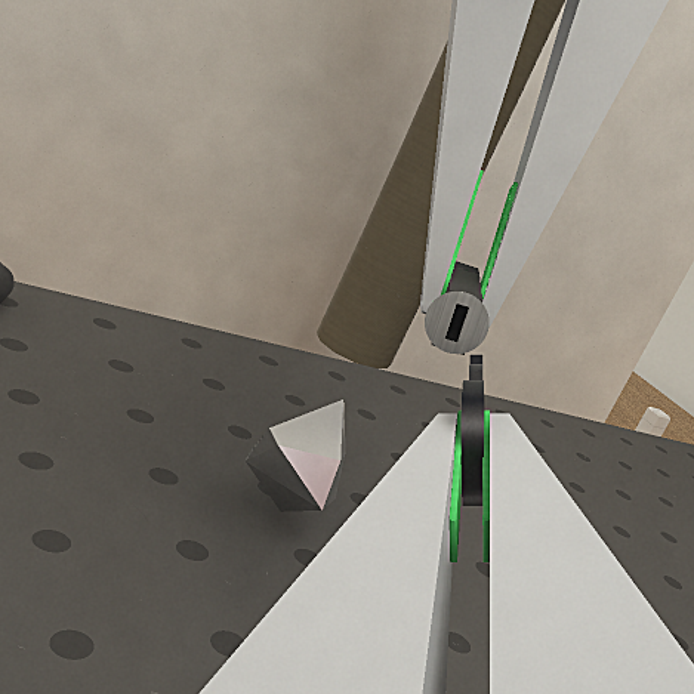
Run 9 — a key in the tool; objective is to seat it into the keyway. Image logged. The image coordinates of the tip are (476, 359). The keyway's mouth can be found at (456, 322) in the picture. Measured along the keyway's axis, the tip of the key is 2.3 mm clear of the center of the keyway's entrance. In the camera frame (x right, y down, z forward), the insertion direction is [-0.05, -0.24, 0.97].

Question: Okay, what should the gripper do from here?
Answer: Tilt the key's rear end 2° right and 5° to the near side, pivoting on its tip. Twist it 19° clockwise, as seen from its rear end. Move the key 4 mm left and 8 mm to the near side. Then push it straight in.
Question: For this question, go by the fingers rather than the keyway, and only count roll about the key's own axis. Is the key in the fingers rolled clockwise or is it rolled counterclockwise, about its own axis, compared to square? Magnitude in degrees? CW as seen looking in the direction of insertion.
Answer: 0°
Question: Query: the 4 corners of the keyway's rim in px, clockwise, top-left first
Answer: (456, 303), (469, 307), (457, 342), (444, 338)
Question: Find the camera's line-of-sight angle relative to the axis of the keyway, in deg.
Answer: 14
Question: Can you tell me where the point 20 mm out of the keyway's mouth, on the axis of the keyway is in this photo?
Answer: (456, 347)
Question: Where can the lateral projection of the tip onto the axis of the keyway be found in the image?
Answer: (456, 325)
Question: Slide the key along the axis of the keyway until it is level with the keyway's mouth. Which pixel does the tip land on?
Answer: (476, 356)
